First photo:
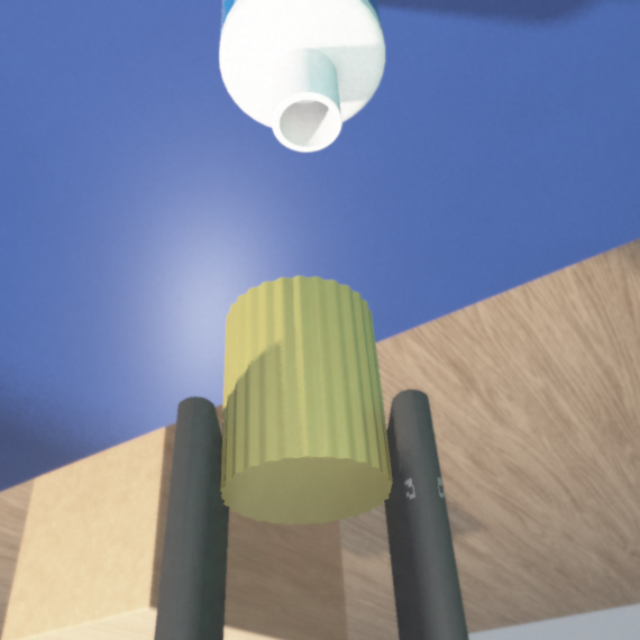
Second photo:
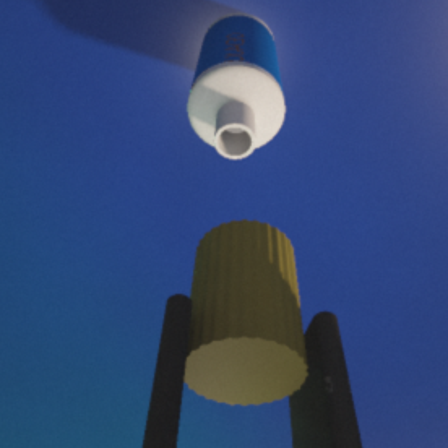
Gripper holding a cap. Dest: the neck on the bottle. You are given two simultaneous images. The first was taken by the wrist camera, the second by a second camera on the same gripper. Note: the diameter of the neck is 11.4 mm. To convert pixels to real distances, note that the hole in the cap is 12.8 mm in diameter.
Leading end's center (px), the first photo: (299, 323)
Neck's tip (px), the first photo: (307, 124)
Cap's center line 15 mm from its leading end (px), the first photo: (304, 428)
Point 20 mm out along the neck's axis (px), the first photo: (313, 209)
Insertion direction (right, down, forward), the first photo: [-0.05, -0.81, 0.58]
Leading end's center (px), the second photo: (244, 255)
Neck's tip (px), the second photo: (234, 141)
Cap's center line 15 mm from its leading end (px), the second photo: (244, 325)
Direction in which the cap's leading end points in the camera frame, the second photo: [0.01, -0.57, 0.82]
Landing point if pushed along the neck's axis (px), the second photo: (245, 142)
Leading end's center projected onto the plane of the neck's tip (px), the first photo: (290, 127)

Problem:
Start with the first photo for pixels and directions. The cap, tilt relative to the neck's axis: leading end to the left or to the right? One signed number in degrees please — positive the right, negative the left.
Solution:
0

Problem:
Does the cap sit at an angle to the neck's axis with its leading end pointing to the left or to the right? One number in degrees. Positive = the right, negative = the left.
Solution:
0

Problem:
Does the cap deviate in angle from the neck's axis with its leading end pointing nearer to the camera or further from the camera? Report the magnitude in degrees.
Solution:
0 deg

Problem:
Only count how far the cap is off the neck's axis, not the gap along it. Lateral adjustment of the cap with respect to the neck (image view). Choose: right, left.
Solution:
Right

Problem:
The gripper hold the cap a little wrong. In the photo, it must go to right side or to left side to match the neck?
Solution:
Right side
